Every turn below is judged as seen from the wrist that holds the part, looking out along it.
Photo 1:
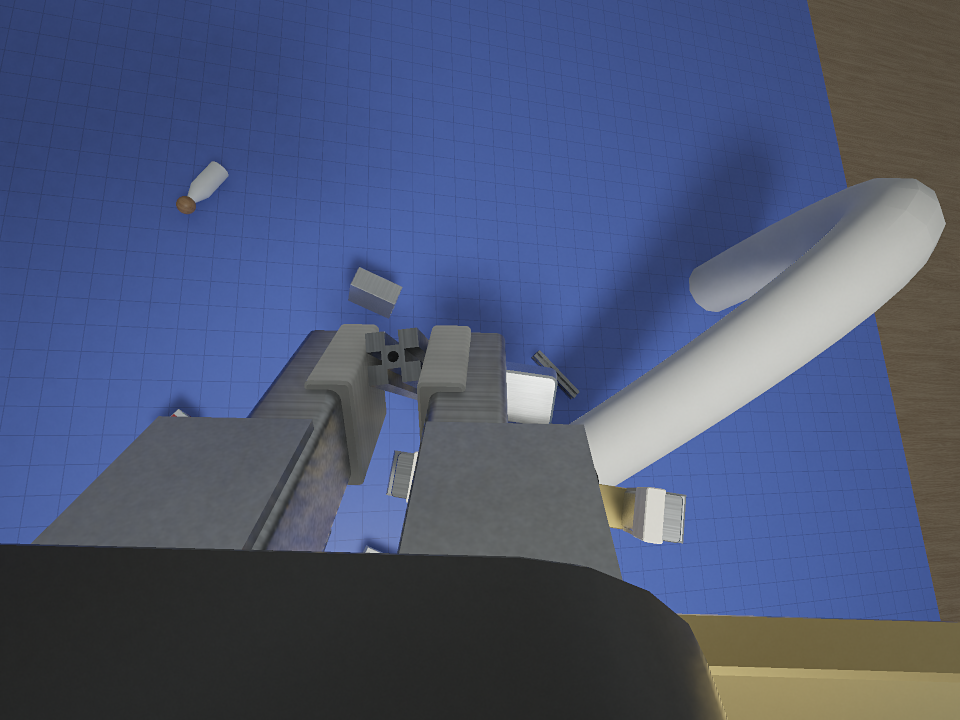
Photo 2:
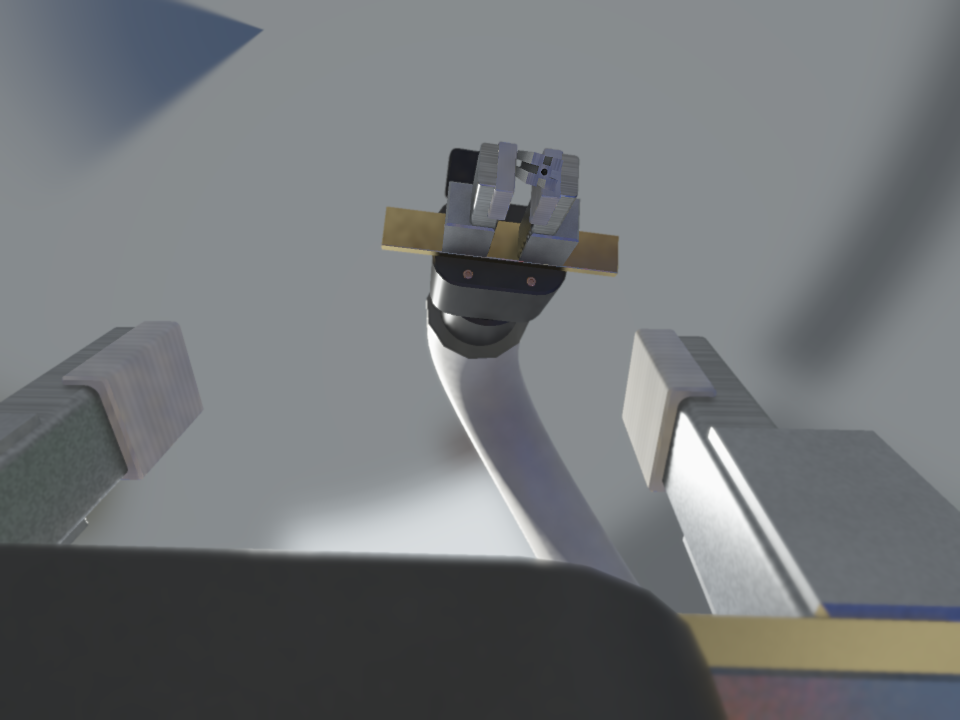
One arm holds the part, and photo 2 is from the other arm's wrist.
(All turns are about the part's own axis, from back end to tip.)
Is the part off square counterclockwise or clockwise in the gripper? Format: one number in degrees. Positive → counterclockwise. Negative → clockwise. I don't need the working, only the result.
+7
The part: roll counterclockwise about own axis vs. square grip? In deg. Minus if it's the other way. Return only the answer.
+7
